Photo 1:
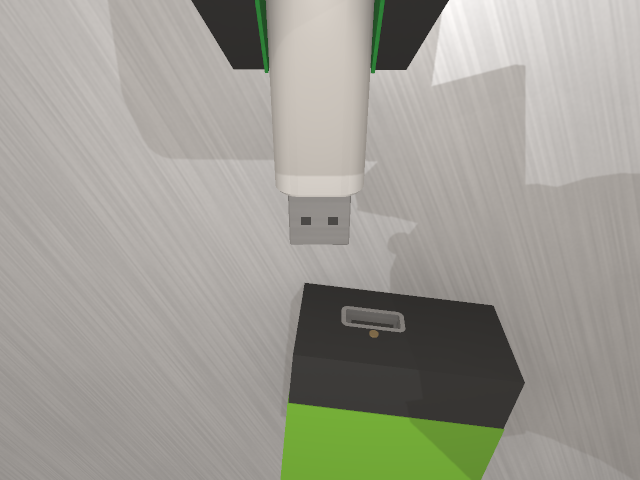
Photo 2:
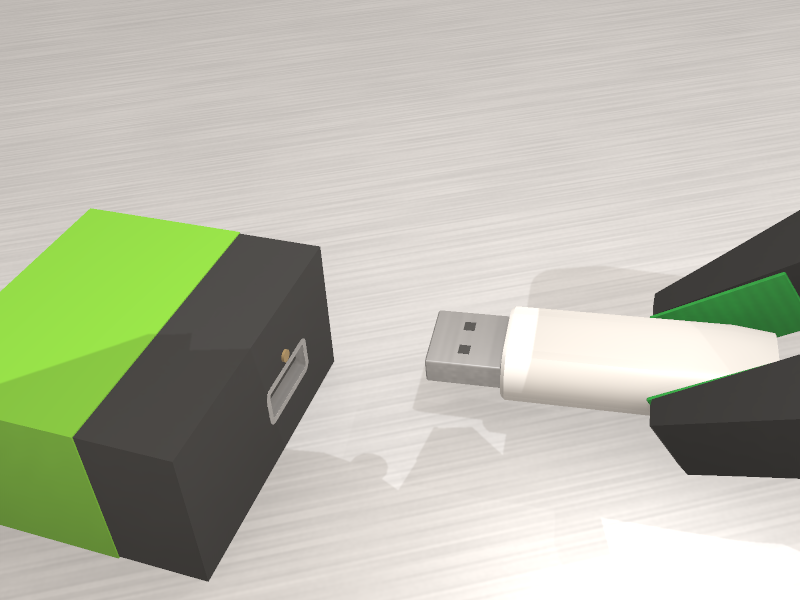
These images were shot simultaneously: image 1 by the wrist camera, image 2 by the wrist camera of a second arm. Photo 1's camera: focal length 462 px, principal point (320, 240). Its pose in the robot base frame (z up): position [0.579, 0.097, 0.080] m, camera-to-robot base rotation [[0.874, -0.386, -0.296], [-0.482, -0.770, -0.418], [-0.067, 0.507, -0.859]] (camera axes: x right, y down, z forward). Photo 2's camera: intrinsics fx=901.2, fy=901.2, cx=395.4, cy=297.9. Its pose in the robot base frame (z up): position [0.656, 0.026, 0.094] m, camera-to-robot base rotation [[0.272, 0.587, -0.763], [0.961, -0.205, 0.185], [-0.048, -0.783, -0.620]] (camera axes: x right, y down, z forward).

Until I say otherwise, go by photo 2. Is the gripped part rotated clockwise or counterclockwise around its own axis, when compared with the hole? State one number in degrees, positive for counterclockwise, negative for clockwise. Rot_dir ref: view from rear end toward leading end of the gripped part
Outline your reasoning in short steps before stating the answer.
Across its leading end, its midline runs from (425, 371) to (439, 319)
Matched to the hole, that would run from (425, 369) to (439, 321)
So it's rolled about 4° counterclockwise
So: 4
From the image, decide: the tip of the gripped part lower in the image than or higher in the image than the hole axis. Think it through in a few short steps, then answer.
Leading end at (432, 344), hole at (288, 380)
Gap along the axis ≈ 19.2 mm
Pushed straight in, it lands at (322, 324)
Its miss has a component of 61.8 px up in the image
Scale that way ≈ 6.2 px/mm
Offset = 61.8 / 6.2 = 10.0 mm
So: Higher
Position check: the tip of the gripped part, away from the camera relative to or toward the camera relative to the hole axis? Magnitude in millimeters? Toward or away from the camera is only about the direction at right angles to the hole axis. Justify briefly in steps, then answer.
Photo 2: leading end at (432, 344), hole at (288, 380)
Photo 1: leading end at (319, 239), hole at (372, 318)
Let g be the gap along the axis, d the offset away from photo 2's camera, and s the offset downward in photo 2
s ≈ -10.0 mm
In photo 2 it looks 21.4 mm out along the axis: 0.93 g + 0.37 d + 0.01 s = 21.4
In photo 1 it looks -14.0 mm across the axis (right is positive): -0.81 d + 0.58 s = -14.0
Solving: g = 19.1 mm, d = 10.1 mm
So: Away, 10.1 mm
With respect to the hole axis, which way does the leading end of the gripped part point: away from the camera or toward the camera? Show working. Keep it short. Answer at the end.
If it were straight, the gripped part would be seen about 77° from end-on
It's seen about 79° from end-on
Its rear end leans 79 - 77 = 2° away from the camera, so its leading end points toward the camera
So: Toward
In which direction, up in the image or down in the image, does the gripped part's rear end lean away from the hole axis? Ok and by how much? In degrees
Up, 5 degrees
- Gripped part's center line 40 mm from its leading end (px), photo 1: (319, 28)
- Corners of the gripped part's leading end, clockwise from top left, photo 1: (291, 233), (348, 233), (349, 245), (289, 245)
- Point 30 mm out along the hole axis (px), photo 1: (397, 200)
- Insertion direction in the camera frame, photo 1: [-0.10, 0.85, 0.51]
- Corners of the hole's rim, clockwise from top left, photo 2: (302, 343), (305, 365), (273, 418), (269, 396)
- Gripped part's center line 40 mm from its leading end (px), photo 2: (691, 369)
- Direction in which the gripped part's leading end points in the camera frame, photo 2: [-0.97, -0.08, 0.23]
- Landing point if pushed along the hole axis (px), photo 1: (311, 311)
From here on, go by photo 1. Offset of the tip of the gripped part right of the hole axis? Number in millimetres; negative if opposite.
-14.1
